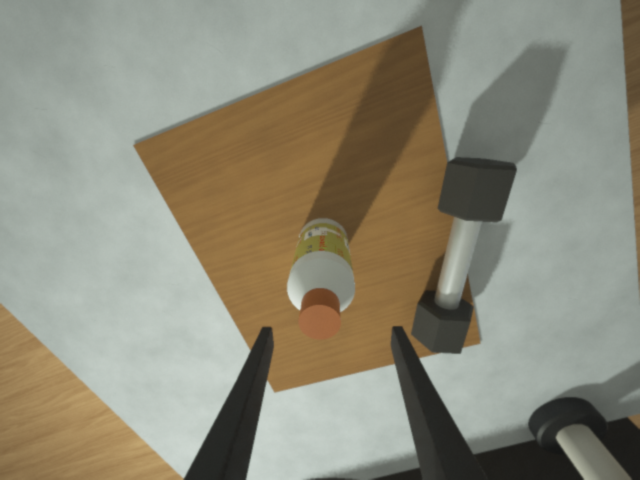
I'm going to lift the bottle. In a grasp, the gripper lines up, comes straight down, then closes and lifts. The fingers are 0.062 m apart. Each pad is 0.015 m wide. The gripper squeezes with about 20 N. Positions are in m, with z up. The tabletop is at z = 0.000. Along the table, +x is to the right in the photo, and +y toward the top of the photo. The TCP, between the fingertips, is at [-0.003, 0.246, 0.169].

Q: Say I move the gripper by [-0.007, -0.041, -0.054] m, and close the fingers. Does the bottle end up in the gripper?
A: No.

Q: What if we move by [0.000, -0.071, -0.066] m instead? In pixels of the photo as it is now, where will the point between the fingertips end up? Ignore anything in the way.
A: [329, 348]

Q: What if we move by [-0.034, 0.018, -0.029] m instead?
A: [274, 276]

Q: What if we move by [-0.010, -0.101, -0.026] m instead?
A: [316, 419]

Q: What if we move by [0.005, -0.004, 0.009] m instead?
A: [341, 355]
